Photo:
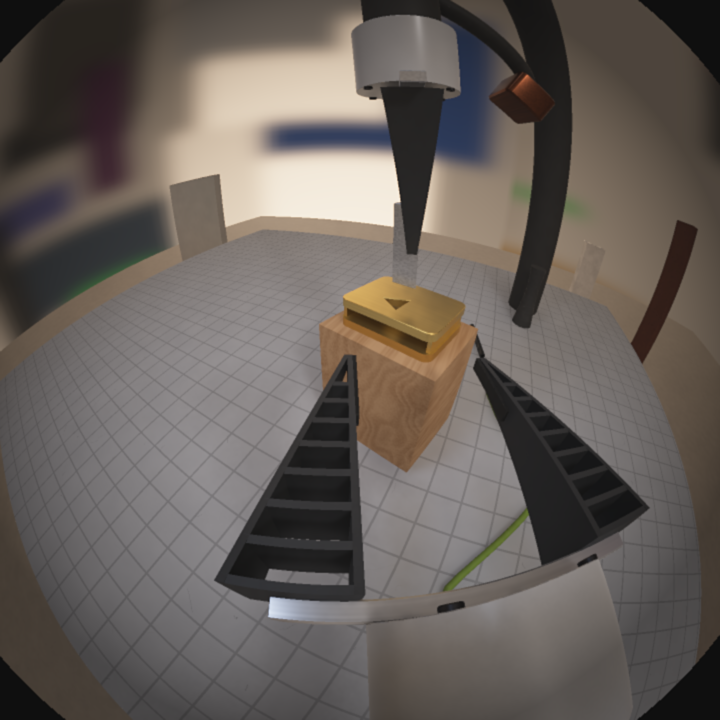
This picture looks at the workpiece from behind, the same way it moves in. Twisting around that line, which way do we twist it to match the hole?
Clockwise.
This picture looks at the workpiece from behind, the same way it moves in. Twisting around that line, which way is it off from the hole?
Counterclockwise.
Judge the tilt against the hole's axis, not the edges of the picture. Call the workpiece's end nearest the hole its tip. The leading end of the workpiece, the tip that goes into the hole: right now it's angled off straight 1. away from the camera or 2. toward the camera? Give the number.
1
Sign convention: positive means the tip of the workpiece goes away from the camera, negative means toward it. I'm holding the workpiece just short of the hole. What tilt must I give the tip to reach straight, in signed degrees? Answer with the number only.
-4
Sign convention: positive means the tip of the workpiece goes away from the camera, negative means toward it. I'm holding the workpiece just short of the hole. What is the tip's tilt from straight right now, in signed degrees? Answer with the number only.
4
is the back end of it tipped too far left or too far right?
left
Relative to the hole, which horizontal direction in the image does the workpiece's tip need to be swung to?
Left
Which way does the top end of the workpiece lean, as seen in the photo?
Left
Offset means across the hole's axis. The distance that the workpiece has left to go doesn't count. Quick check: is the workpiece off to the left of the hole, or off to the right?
It's off to the right.
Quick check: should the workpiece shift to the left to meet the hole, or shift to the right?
It should shift to the left.
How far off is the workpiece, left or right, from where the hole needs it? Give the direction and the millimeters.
6.2 mm right
